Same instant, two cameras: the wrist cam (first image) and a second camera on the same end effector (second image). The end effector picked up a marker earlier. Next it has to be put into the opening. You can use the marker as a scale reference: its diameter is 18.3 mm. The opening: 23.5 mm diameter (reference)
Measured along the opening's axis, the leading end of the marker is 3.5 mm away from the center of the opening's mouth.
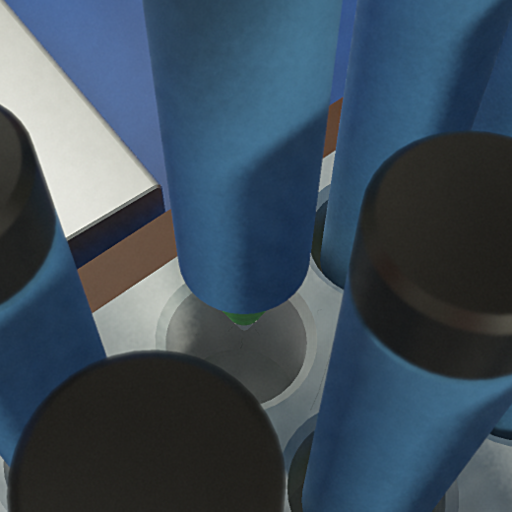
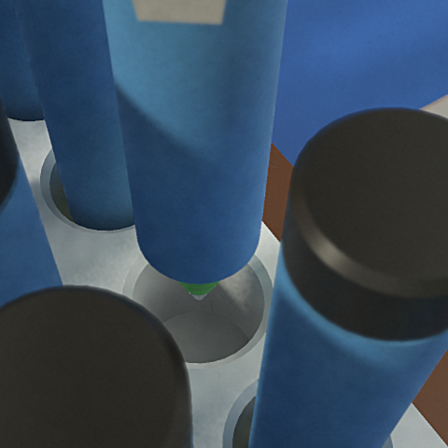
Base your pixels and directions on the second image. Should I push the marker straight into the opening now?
Yes. It's lined up and straight, so guide it straight in.
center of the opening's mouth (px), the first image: (235, 336)
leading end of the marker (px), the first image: (244, 325)
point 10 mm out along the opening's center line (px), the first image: (235, 309)
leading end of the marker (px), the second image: (199, 295)
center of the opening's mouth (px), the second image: (197, 296)
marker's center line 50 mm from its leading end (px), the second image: (196, 107)
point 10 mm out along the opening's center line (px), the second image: (197, 270)
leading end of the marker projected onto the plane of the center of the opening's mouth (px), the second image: (199, 304)
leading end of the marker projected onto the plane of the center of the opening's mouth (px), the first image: (244, 334)

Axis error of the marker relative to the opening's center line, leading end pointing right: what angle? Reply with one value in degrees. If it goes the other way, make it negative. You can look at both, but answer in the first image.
0
